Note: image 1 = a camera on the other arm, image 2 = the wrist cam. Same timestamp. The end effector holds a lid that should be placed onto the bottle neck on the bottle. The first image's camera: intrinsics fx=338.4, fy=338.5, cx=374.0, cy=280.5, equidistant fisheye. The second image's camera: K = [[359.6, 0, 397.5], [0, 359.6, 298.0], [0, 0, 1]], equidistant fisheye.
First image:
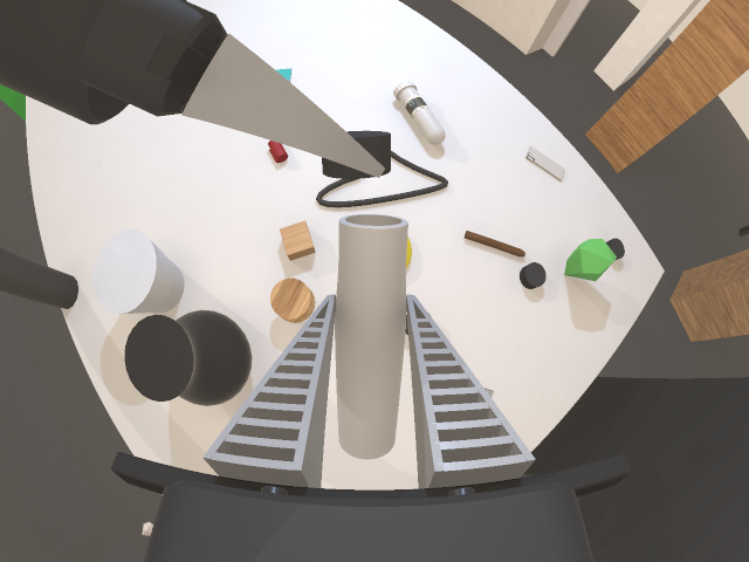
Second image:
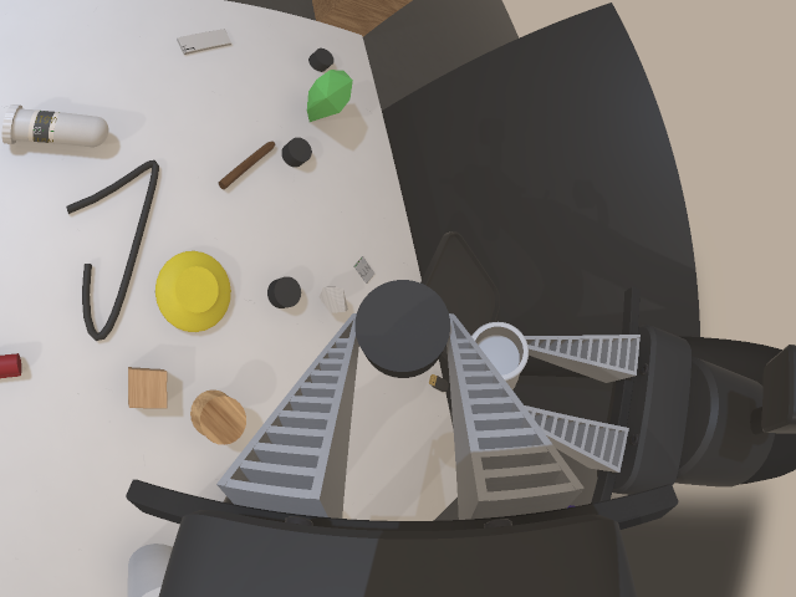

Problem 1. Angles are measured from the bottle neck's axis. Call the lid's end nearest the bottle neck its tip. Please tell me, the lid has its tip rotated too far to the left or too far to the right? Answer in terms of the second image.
Too far to the left.

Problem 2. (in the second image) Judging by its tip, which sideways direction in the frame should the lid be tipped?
Right

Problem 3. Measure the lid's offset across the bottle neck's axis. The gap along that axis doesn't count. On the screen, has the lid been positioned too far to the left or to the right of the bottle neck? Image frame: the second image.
It has been positioned too far to the left.

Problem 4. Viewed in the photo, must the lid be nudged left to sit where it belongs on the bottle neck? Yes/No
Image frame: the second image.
No

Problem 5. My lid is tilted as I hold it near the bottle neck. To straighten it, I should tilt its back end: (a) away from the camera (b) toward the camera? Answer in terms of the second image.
a

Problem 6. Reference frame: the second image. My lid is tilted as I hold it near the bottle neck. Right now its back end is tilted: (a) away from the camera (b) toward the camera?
b

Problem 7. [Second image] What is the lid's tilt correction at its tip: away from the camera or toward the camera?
The tip needs 6° toward the camera.

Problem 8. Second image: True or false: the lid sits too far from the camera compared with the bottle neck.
True
